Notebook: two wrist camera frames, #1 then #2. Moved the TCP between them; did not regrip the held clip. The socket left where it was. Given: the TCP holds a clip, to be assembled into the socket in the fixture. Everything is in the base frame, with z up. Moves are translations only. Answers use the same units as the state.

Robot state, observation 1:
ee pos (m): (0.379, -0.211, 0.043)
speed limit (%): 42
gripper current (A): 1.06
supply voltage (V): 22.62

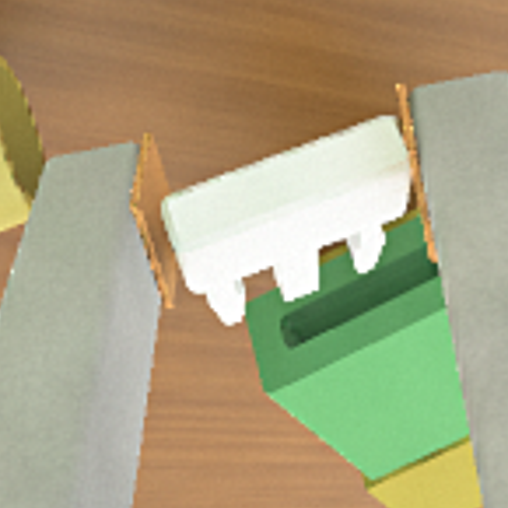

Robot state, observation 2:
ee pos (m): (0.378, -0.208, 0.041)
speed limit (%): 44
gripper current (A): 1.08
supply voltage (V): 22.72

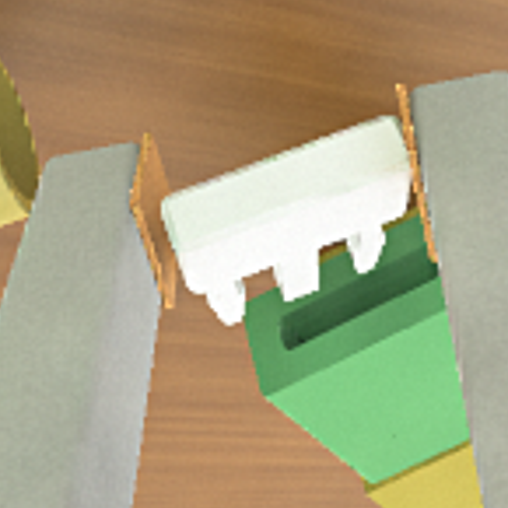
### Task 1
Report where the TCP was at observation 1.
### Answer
(0.379, -0.211, 0.043)

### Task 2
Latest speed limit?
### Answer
44%

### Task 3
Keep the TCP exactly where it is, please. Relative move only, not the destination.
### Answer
(0.000, 0.000, 0.000)
